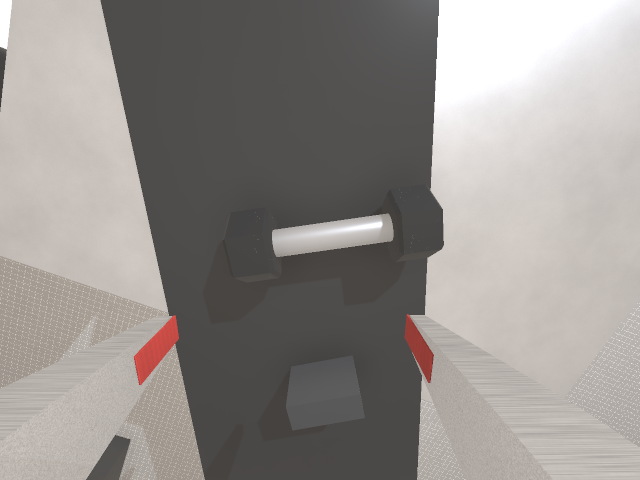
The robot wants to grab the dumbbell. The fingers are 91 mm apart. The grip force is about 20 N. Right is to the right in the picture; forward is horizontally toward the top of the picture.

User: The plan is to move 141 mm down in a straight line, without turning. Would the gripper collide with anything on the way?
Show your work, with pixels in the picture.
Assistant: Path of the gripper's tip: [292, 326] to [305, 239]
Height above the table: 160 mm to 19 mm
After 104 mm, a finger hits the dumbbell at [244, 244].
Answer: Yes.
